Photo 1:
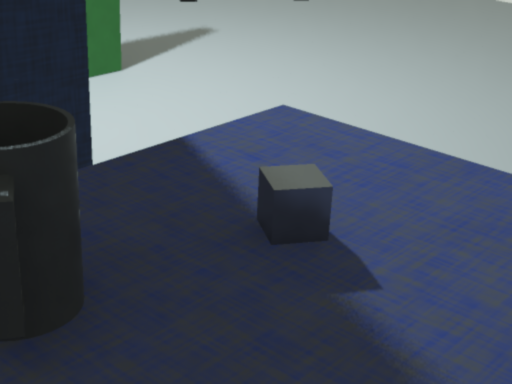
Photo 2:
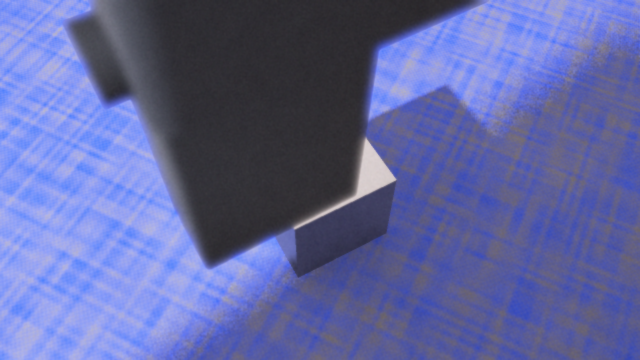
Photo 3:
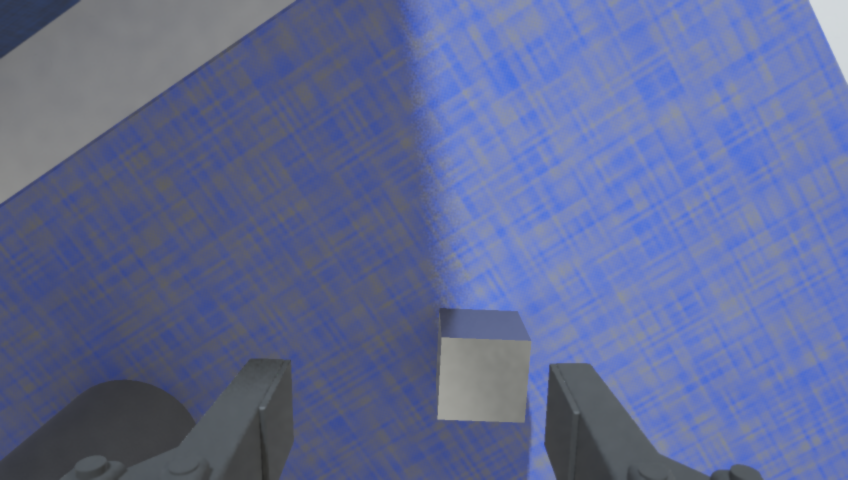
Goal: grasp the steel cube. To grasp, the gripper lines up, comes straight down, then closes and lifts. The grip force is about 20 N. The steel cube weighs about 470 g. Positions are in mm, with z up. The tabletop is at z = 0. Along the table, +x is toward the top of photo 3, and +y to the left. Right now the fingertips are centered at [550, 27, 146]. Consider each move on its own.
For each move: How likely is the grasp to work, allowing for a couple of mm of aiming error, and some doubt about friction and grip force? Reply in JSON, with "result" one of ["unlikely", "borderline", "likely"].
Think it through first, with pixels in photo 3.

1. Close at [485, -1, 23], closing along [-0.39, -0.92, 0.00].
Open fingertips: [420, 380] and [542, 427]
Their height above the table: 23 mm
Way in: clear.
The fingers overlap it by 16 mm from their tips.
Width at the pads: 43 mm
Once gripped, the pads press on it about 10° from head-on.
Weight: about 470 g
Center of mass: [479, 362], 15 mm horizontally from the middle of where it's gripped
The pads can hold that.
Answer: {"result": "likely"}

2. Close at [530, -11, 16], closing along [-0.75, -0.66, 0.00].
Open fingertips: [460, 258] and [546, 354]
Their height above the table: 16 mm
Way in: clear.
The fingers overlap it by 23 mm from their tips.
They meet a corner or a slope.
That's too steep for friction to hold.
Answer: {"result": "unlikely"}

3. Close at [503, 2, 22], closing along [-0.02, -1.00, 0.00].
Open fingertips: [409, 366] and [543, 368]
Their height above the table: 22 mm
Way in: clear.
The fingers overlap it by 17 mm from their tips.
Width at the pads: 39 mm
Once gripped, the pads press on it head-on.
Weight: about 470 g
Center of mass: [479, 362], 1 mm horizontally from the middle of where it's gripped
The pads can hold that.
Answer: {"result": "likely"}

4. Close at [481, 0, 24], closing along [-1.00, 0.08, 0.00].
Open fingertips: [472, 470] and [485, 349]
Their height above the table: 24 mm
Way in: a finger hits the steel cube at [464, 358].
Answer: {"result": "unlikely"}

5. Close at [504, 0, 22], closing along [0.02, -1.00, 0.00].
Open fingertips: [412, 366] and [547, 363]
Their height above the table: 22 mm
Way in: clear.
The fingers overlap it by 17 mm from their tips.
Width at the pads: 40 mm
Once gripped, the pads press on it head-on.
Weight: about 470 g
Center of mass: [479, 362], 1 mm horizontally from the middle of where it's gripped
The pads can hold that.
Answer: {"result": "likely"}

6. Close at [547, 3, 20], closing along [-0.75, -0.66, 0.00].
Open fingertips: [429, 224] and [518, 324]
Their height above the table: 20 mm
Way in: a finger hits the steel cube at [525, 340].
Answer: {"result": "unlikely"}

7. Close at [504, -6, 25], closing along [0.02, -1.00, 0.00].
Open fingertips: [425, 368] and [560, 365]
Their height above the table: 25 mm
Way in: clear.
The fingers overlap it by 14 mm from their tips.
Width at the pads: 38 mm
Once gripped, the pads press on it head-on.
Weight: about 470 g
Center of mass: [479, 362], 0 mm horizontally from the middle of where it's gripped
The pads can hold that.
Answer: {"result": "likely"}

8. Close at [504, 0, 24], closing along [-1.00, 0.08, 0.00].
Open fingertips: [473, 428] and [487, 303]
Their height above the table: 24 mm
Way in: clear.
The fingers overlap it by 15 mm from their tips.
Width at the pads: 39 mm
Once gripped, the pads press on it head-on.
Weight: about 470 g
Center of mass: [479, 362], 1 mm horizontally from the middle of where it's gripped
The pads can hold that.
Answer: {"result": "likely"}
